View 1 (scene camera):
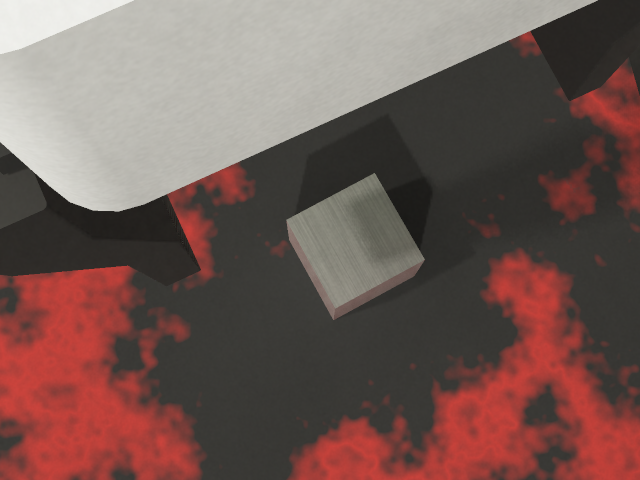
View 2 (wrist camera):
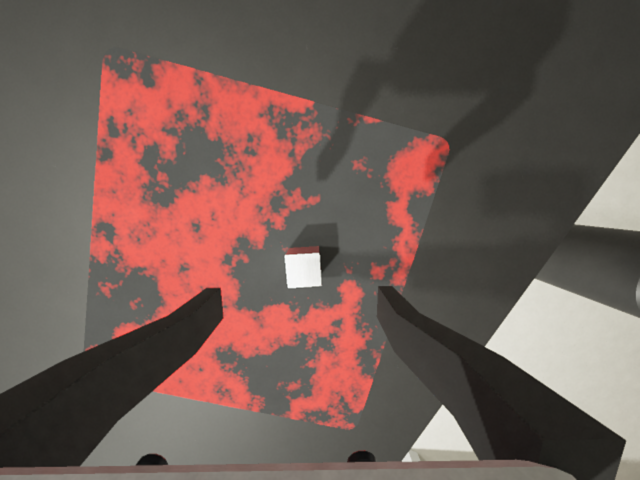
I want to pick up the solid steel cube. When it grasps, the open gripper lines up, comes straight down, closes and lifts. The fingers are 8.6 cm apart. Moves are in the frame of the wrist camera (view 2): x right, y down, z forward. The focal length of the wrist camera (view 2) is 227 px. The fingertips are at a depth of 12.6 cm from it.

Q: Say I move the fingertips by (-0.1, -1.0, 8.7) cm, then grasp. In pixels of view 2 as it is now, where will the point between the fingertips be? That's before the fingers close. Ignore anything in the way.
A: (306, 266)

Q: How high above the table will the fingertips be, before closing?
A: 1.3 cm

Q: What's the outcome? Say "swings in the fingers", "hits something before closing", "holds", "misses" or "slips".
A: holds

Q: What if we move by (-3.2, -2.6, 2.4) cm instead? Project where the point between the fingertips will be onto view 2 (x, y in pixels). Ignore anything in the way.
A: (254, 252)

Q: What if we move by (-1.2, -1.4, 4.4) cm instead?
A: (289, 268)

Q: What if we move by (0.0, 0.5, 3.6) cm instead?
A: (304, 296)

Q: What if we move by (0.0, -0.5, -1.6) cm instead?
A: (297, 301)
